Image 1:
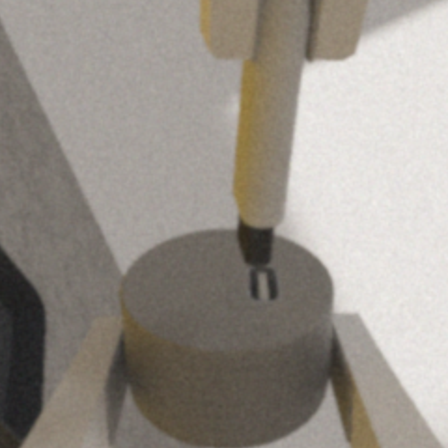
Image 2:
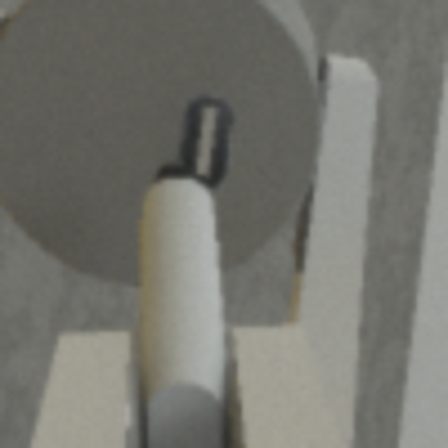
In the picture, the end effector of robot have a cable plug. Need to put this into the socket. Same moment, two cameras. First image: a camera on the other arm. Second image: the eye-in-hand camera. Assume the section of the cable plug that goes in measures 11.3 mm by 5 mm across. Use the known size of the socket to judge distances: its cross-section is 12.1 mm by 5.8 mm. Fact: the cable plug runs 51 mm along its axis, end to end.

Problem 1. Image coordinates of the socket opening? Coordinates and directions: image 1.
(263, 283)
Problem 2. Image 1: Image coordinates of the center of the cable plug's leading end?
(253, 249)
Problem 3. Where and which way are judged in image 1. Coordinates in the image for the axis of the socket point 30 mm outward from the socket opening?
(265, 145)
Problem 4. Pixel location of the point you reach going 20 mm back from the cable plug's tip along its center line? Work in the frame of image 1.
(262, 153)
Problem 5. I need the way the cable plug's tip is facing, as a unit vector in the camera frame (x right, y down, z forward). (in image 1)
[-0.06, 0.89, 0.46]
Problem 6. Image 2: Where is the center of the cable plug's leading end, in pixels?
(177, 206)
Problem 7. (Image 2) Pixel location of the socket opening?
(206, 143)
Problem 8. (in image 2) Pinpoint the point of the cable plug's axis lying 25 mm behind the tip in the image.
(180, 306)
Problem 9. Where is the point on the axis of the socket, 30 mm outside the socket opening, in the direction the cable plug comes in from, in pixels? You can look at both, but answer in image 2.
(193, 234)
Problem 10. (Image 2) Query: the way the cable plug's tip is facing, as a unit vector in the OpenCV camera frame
[-0.04, -0.29, 0.96]
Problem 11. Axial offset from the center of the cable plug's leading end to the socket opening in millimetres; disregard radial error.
10.8 mm
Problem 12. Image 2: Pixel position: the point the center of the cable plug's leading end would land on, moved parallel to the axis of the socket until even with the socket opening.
(183, 175)
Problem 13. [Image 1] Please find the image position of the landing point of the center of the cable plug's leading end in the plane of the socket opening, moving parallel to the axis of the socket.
(252, 296)
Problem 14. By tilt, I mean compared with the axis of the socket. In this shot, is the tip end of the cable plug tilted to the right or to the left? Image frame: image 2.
It's tilted to the left.
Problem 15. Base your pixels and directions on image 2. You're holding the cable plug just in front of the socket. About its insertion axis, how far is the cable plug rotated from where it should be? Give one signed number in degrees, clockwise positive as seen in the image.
-8°
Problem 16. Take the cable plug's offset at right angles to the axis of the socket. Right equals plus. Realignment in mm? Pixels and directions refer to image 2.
2.3 mm
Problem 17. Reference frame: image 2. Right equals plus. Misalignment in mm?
-2.3 mm
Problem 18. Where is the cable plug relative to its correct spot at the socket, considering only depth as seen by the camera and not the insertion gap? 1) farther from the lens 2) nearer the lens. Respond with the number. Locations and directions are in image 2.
1
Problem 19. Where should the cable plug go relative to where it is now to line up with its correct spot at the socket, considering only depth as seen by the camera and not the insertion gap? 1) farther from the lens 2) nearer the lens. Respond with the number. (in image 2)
2
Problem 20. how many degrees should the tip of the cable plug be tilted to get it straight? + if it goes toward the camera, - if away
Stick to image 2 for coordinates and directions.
-2°
